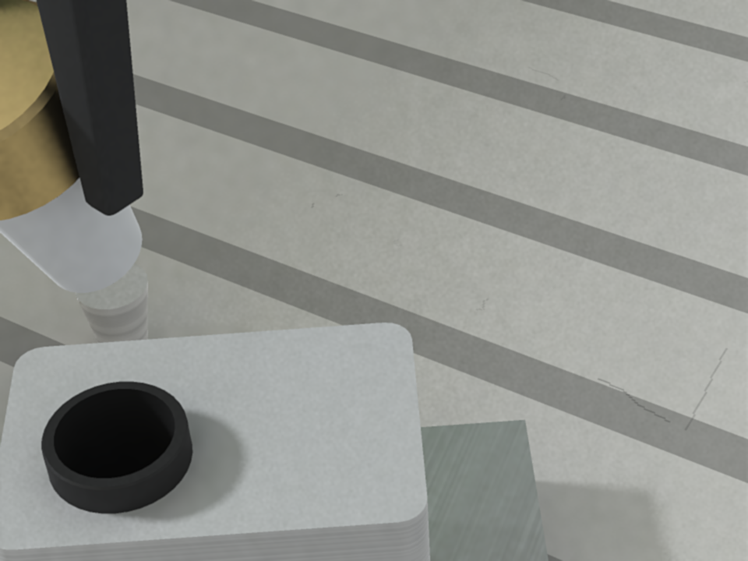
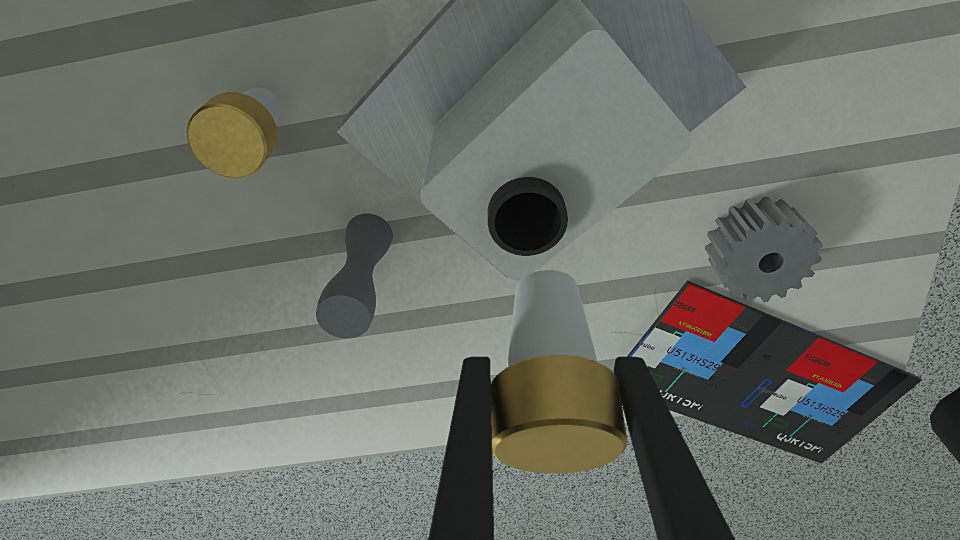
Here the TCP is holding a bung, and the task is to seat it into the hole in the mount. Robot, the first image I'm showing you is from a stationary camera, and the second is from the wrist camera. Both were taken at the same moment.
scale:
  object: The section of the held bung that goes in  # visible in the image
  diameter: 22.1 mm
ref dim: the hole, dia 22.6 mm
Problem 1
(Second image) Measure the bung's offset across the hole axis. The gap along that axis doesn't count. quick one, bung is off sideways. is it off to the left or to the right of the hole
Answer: to the right
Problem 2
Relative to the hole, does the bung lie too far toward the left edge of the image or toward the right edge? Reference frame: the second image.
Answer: It lies too far toward the right edge.
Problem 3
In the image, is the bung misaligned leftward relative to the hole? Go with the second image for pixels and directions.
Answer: No
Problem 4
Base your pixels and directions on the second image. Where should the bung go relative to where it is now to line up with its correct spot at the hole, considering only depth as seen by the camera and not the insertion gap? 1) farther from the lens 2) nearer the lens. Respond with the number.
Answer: 1
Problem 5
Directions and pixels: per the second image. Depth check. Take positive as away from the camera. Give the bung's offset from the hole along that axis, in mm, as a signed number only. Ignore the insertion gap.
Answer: -3
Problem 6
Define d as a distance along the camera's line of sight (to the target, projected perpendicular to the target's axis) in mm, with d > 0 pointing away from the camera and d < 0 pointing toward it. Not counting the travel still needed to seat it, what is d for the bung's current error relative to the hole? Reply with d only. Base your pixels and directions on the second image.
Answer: -3
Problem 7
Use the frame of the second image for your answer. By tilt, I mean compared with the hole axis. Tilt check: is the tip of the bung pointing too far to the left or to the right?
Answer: right
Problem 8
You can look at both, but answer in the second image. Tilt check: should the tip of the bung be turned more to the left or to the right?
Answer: left
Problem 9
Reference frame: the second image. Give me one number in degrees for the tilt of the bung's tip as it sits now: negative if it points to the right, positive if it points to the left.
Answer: -4°
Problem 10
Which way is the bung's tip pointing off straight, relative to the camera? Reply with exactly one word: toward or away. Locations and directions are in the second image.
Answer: toward
